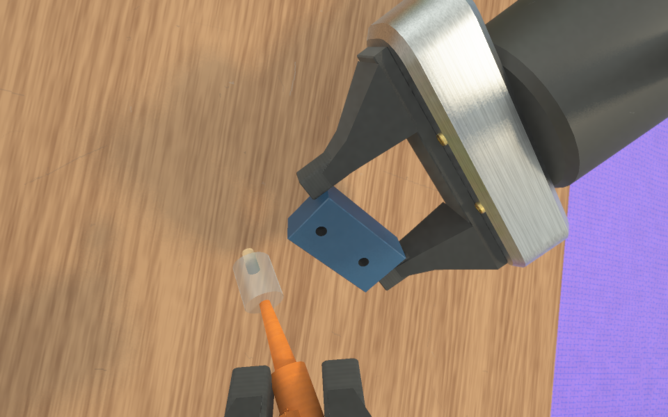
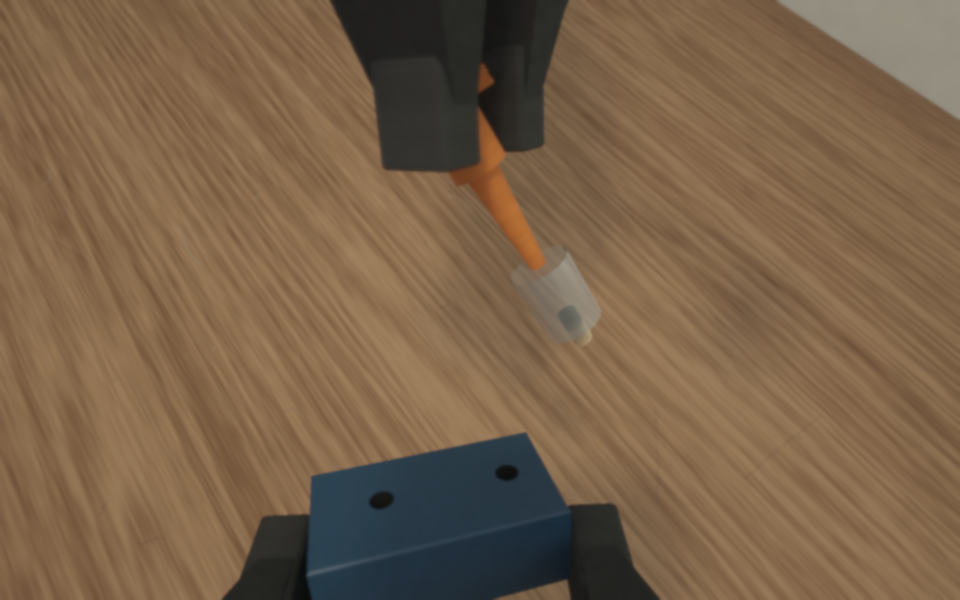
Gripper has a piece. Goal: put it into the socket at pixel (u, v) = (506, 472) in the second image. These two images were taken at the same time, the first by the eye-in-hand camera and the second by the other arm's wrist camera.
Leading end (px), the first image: (247, 251)
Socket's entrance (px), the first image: (321, 231)
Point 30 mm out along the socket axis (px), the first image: (327, 281)
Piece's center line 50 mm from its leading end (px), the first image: (297, 402)
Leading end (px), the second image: (583, 340)
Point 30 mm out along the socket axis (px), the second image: (500, 328)
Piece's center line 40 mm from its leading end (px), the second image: (484, 176)
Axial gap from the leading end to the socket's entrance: 17 mm
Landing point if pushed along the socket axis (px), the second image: (582, 409)
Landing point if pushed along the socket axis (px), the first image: (252, 225)

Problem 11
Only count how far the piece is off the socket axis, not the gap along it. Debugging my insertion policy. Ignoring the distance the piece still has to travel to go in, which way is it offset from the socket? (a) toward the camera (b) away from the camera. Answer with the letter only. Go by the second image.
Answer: b

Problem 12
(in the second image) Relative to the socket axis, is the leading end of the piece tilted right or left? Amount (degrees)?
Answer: Right, 28°

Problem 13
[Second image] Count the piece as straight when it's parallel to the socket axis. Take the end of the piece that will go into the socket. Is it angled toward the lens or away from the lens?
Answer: Away from the lens
